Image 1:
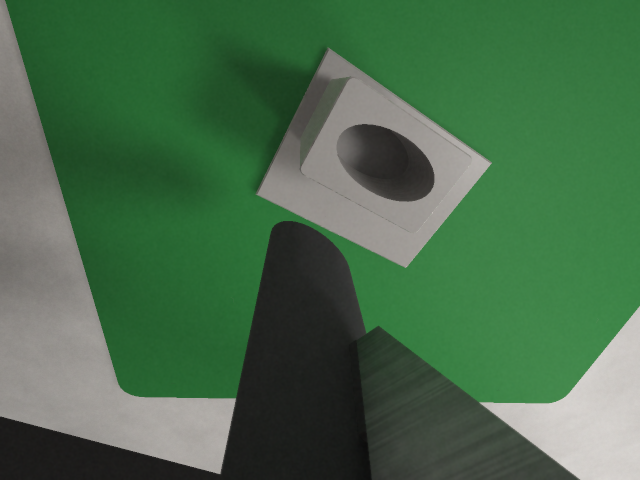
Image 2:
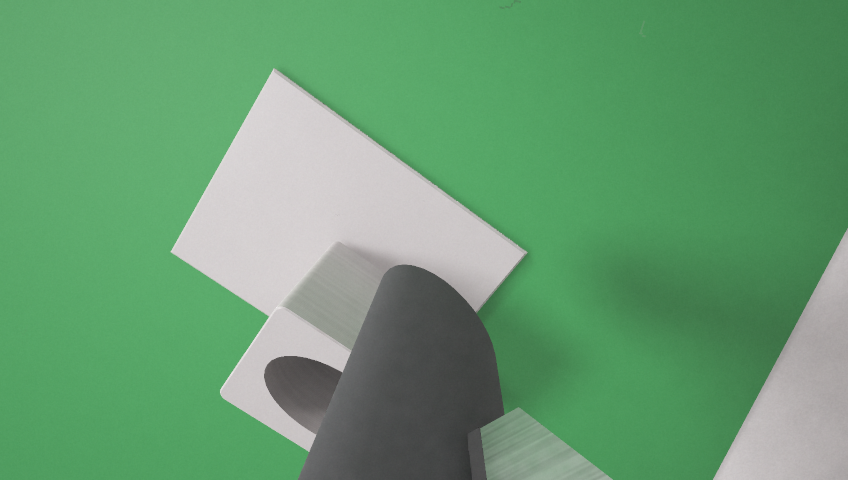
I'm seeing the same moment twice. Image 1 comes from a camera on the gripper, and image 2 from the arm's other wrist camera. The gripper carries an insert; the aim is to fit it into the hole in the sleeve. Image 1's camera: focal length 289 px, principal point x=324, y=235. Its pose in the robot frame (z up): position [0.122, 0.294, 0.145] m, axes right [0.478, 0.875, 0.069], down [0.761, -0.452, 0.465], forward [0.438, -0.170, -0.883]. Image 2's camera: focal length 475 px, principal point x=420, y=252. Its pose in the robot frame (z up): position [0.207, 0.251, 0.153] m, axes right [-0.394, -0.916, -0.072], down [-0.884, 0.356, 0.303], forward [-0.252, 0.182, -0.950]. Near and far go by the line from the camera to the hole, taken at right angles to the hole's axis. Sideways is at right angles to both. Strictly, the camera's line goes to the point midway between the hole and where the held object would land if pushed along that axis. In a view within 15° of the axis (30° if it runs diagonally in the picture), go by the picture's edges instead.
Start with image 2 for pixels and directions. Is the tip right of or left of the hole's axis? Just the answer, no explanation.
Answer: right
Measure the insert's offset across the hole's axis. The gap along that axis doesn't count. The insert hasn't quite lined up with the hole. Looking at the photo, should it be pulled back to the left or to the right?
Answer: It should be pulled back to the left.
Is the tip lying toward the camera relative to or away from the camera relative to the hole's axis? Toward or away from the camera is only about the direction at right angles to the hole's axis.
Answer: toward
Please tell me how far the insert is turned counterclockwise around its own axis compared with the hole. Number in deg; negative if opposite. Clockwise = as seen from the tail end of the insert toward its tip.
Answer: -18.0
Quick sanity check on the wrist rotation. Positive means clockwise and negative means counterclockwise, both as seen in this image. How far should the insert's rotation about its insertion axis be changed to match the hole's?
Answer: -18.0°
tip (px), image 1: x=312, y=258
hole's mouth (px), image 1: x=387, y=165
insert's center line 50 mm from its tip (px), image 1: x=322, y=414
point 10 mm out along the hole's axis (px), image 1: x=396, y=174
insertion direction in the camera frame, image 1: [-0.07, -0.46, 0.88]
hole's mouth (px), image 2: x=329, y=404
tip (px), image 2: x=439, y=331
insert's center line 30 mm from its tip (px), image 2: x=431, y=426
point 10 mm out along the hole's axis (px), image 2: x=317, y=431
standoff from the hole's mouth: 8.9 mm
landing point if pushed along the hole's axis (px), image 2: x=440, y=313
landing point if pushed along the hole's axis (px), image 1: x=311, y=245
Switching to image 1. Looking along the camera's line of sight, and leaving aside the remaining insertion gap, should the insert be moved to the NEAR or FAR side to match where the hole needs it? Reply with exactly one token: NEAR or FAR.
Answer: NEAR
